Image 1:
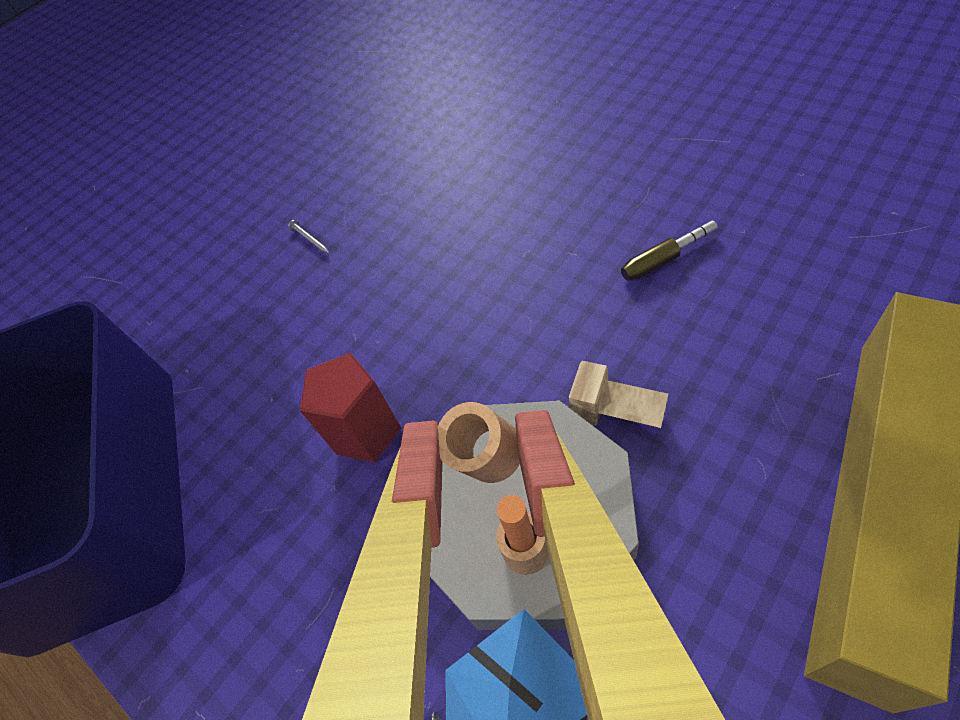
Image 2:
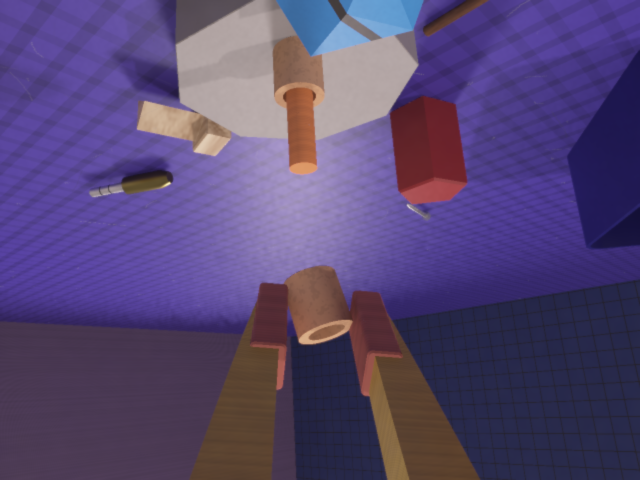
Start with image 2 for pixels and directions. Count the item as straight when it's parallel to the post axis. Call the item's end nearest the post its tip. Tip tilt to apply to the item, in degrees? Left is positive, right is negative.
-14°

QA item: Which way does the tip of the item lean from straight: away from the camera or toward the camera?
The tip leans 11° away from the camera.

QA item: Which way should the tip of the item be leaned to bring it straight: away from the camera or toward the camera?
The tip should be leaned 11° toward the camera.

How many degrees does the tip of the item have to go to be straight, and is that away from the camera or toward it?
11°, toward the camera

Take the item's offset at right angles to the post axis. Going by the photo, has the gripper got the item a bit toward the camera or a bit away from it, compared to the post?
A bit away from the camera, 3.4 mm.

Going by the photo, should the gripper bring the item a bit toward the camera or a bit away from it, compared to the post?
A bit toward the camera, 3.4 mm.

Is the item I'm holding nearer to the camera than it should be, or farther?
It's farther than it should be.
